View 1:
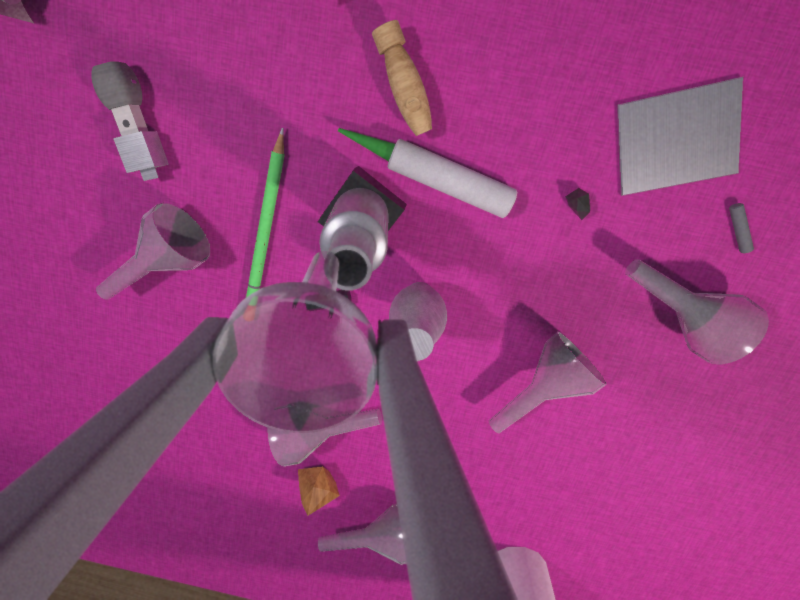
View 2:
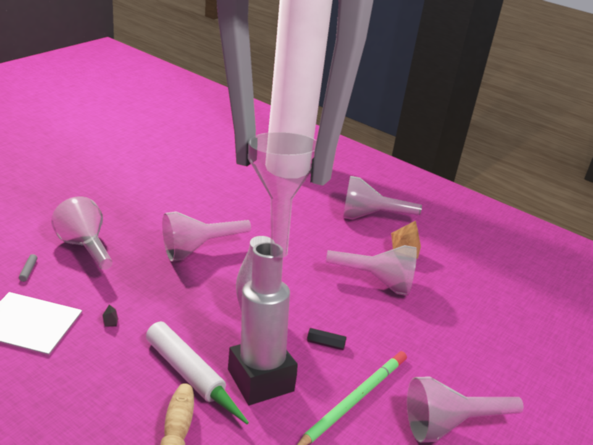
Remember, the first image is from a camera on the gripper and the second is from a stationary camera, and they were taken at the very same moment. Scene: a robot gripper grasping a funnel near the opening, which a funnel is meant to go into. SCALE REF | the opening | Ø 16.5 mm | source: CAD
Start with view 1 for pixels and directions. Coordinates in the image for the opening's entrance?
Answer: [347, 268]
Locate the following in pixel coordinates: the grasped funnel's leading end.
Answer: [325, 263]
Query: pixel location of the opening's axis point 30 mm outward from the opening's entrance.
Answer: [340, 298]
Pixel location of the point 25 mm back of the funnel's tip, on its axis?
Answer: [318, 289]
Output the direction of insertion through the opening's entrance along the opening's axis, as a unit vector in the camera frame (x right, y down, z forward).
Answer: [0.01, -0.43, 0.90]
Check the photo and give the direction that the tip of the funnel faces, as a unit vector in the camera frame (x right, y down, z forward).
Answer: [-0.02, -0.46, 0.89]
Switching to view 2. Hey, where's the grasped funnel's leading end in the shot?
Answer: [278, 253]
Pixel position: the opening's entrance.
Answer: [268, 249]
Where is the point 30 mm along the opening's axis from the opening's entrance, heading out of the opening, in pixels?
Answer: [269, 208]
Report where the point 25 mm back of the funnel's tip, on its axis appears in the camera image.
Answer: [280, 219]
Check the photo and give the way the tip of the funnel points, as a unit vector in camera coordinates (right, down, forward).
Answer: [-0.05, 0.91, 0.42]
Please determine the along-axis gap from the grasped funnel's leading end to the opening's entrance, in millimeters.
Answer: 0.4
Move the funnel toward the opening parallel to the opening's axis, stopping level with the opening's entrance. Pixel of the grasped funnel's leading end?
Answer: [278, 254]
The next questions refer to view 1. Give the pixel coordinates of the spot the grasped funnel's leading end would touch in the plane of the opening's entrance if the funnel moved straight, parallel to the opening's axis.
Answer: [325, 263]
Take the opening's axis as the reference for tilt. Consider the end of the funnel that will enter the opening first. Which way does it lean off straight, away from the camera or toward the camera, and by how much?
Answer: Toward the camera, 2°
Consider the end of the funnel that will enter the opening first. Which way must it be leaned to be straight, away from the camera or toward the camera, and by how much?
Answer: Away from the camera, 2°
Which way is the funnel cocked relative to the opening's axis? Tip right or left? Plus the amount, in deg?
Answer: 2° left
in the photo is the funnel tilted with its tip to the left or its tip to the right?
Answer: left
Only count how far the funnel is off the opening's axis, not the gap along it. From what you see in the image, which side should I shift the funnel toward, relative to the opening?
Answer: The right
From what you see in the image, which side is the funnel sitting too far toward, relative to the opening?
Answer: The left
